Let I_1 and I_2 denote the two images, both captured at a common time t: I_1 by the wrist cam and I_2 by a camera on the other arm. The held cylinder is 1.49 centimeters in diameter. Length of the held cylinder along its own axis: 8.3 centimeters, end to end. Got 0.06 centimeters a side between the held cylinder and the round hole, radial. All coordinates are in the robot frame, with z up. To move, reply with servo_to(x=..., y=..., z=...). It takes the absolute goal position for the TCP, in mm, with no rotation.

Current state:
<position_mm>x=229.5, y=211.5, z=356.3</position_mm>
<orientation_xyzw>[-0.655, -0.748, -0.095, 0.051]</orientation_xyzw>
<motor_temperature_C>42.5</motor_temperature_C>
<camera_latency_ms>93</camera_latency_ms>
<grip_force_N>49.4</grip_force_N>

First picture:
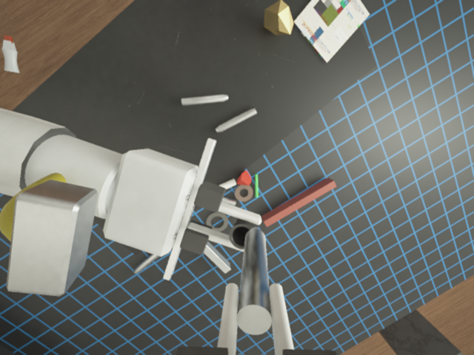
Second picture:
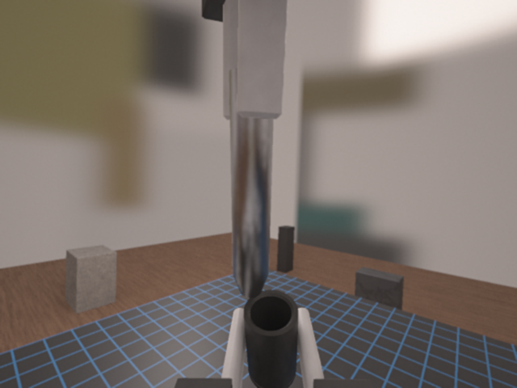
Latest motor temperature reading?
42.5 C
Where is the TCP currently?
x=229.5, y=211.5, z=356.3
